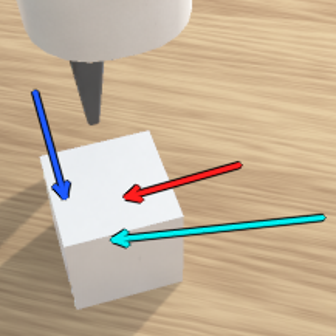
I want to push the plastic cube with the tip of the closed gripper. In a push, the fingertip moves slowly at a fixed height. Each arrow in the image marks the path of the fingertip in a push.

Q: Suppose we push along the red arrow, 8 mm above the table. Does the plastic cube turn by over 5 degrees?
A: Yes
